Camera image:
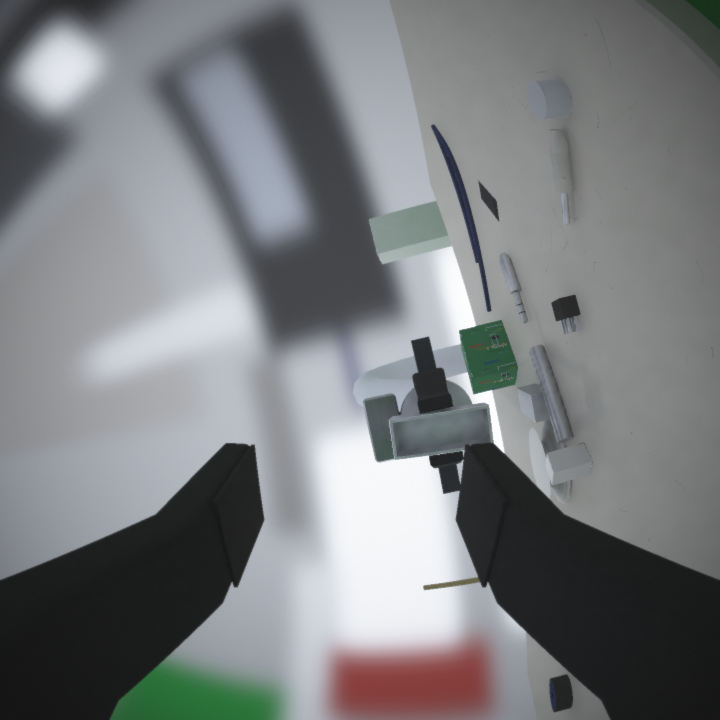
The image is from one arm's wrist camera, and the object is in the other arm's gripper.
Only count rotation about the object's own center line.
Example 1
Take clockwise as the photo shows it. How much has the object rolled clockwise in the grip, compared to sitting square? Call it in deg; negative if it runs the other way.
4
